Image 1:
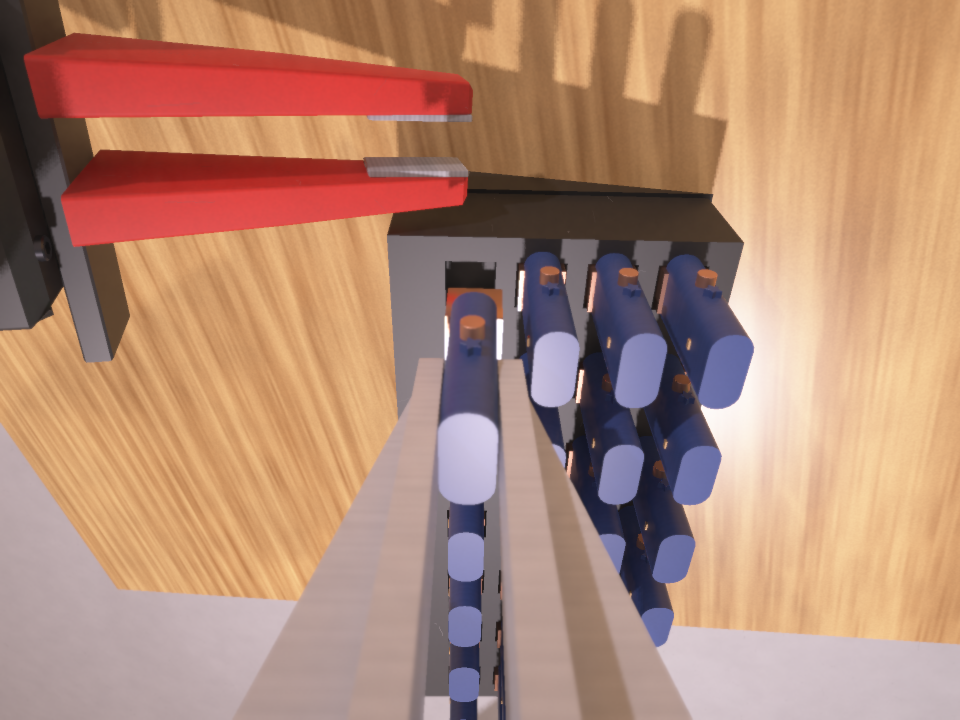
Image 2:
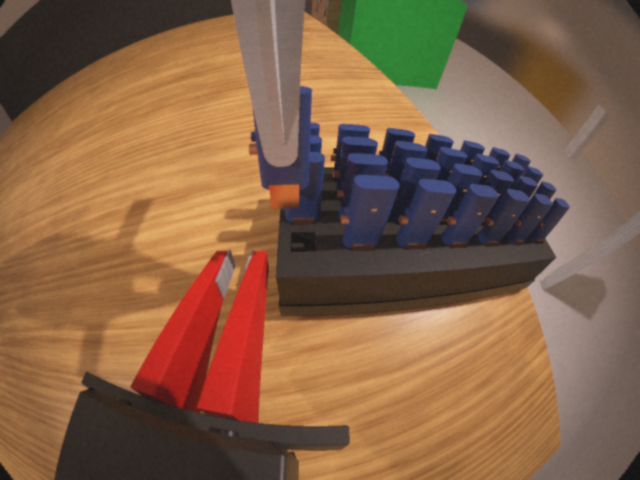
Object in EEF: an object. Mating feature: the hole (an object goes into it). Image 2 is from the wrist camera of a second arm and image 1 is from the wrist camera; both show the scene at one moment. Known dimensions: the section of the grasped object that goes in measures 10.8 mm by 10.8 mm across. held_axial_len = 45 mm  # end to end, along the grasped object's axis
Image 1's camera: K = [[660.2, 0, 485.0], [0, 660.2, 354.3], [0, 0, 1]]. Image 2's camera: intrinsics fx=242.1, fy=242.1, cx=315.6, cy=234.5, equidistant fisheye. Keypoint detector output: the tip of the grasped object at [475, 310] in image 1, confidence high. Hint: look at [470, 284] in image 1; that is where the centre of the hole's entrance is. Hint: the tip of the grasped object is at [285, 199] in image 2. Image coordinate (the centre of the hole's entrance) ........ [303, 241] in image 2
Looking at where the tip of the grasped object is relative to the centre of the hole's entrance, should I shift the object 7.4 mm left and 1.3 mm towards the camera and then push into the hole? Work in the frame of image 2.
Not yet. That move goes the wrong way. Shift the object 7.4 mm right and 1.3 mm towards the camera. Then push it straight in.

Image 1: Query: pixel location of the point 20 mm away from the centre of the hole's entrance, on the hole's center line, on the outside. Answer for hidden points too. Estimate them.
[469, 327]

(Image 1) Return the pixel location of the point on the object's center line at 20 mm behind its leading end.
[472, 365]

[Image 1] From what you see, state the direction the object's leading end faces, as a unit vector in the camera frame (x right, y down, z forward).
[0.01, -0.55, 0.83]

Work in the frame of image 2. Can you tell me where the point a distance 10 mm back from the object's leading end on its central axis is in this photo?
[284, 180]

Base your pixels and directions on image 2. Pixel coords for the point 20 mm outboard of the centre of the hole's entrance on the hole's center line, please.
[303, 211]

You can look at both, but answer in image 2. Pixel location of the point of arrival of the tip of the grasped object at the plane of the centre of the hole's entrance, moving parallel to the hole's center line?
[288, 239]

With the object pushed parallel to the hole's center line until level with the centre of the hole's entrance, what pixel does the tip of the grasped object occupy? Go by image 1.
[475, 256]

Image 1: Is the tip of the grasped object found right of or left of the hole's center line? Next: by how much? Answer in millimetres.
1.1 mm right
